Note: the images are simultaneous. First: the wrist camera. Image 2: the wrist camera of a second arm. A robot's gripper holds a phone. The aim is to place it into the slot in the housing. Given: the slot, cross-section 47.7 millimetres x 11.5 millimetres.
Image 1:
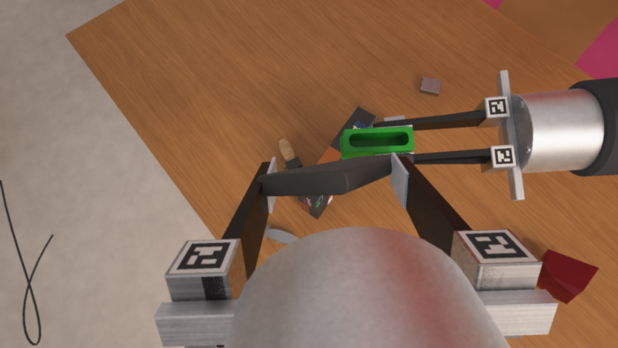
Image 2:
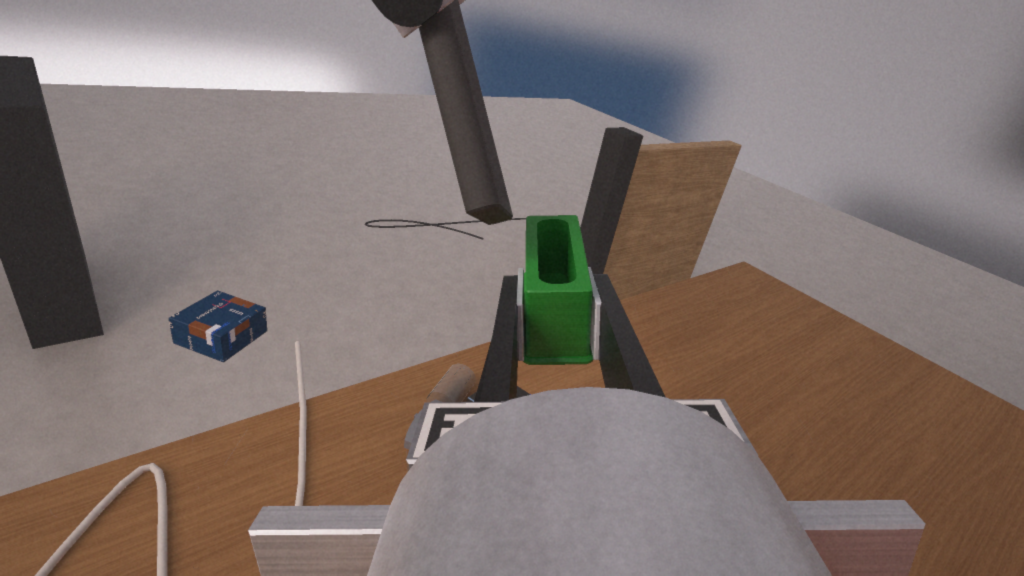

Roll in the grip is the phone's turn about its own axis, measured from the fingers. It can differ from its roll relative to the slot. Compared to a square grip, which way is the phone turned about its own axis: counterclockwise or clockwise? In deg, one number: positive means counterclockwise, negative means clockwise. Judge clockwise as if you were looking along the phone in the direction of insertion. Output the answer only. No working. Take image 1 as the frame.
4
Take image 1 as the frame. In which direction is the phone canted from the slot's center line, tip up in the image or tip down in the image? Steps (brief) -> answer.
Tip at [382, 161]
50 mm back along its center line: [358, 167]
If it were straight, that would be at [397, 145]
The difference has a component of 19.8 px down in the image
At about 1.6 px/mm, that's 19.8 / 1.6 = 12.4 mm
Its back end leans asin(12.4 / 50) = 14° that way, so its tip points up in the image
=> Up
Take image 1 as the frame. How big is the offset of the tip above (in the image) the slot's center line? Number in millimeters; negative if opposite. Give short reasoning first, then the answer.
Tip at [382, 161], slot at [378, 139]
Gap along the axis ≈ 11.1 mm
Pushed straight in, it lands at [380, 164]
Its miss has a component of 24.6 px down in the image
Scale that way ≈ 1.23 px/mm
Offset = 24.6 / 1.23 = 20.0 mm
=> -20.0
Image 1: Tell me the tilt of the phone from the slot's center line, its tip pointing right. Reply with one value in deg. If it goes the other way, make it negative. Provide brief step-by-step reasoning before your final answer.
Tip at [382, 161]
50 mm back along its center line: [358, 167]
If it were straight, that would be at [397, 145]
The difference has a component of 37.6 px left
At about 1.64 px/mm, that's 37.6 / 1.64 = 22.9 mm
Its back end leans asin(22.9 / 50) = 27° that way, so its tip points right
=> 27
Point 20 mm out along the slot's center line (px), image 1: [383, 132]
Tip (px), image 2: [492, 217]
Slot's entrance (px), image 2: [554, 247]
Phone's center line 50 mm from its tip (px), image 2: [453, 64]
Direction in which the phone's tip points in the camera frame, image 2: [0.25, 0.97, 0.03]
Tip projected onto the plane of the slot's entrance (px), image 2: [494, 248]
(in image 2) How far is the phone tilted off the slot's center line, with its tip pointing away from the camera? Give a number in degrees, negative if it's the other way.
-29
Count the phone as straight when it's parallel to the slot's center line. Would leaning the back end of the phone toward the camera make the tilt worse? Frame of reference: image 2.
No
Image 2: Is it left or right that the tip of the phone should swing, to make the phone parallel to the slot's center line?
Left
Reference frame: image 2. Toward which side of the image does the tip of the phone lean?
Right
